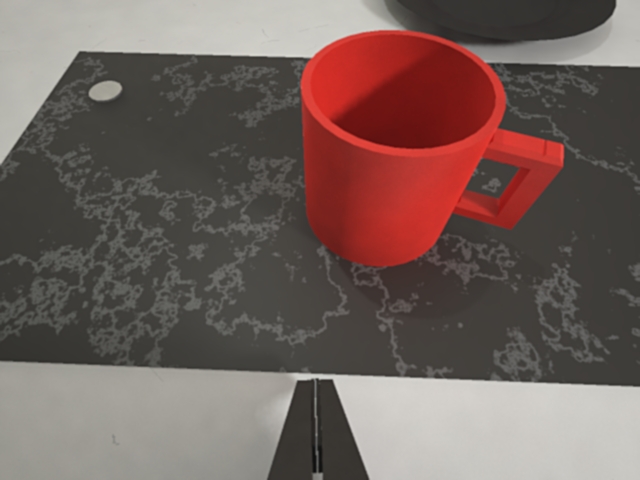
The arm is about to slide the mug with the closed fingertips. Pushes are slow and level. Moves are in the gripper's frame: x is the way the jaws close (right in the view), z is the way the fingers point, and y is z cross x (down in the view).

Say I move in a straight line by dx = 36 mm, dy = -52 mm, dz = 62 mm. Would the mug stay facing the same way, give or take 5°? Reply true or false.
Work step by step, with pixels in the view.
The push goes from (315, 390) to (380, 217).
In the view, it goes mostly up.
The center of mass is at (395, 168). Projected to the push's height, it's at (388, 195).
The push's line passes through the center of mass.
Pushing up, through the center of mass, slides it with almost no turn.
Answer: true

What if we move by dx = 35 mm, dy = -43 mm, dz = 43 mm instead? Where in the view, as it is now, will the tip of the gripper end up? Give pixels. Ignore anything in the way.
(386, 247)

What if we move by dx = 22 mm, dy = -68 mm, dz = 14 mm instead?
(371, 209)
